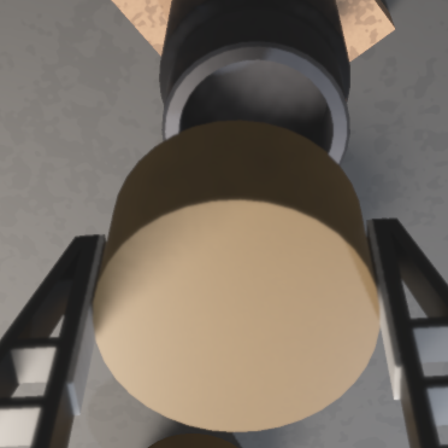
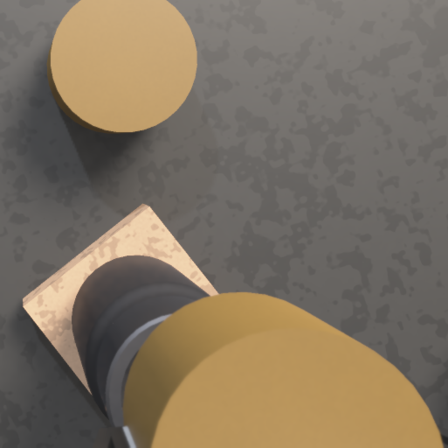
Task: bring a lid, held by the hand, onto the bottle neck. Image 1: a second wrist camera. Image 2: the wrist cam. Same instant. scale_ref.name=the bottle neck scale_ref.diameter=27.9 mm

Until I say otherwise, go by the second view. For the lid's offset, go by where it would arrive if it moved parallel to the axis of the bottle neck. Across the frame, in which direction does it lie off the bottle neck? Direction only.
right
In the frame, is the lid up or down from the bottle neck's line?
It's up from the line in the frame.
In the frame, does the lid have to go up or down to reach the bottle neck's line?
It has to go down in the frame.
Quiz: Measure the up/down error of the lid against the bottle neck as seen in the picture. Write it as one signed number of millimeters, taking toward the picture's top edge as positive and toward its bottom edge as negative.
+5 mm
